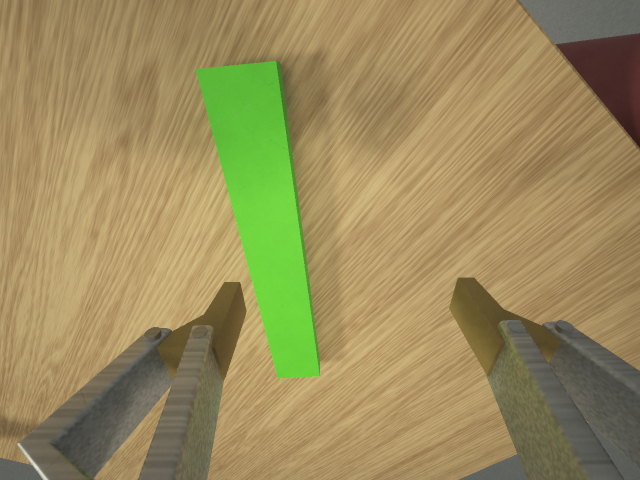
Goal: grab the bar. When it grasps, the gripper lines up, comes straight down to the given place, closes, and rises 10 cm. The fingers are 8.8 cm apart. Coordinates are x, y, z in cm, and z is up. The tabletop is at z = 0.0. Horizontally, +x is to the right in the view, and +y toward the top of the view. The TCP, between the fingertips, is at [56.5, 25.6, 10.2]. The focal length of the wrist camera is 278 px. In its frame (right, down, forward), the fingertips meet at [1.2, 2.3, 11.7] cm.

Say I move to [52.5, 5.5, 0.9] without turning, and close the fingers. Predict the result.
The fingers miss it, and close on air.

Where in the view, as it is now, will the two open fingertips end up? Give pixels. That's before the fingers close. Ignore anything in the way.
[253, 378] and [334, 377]
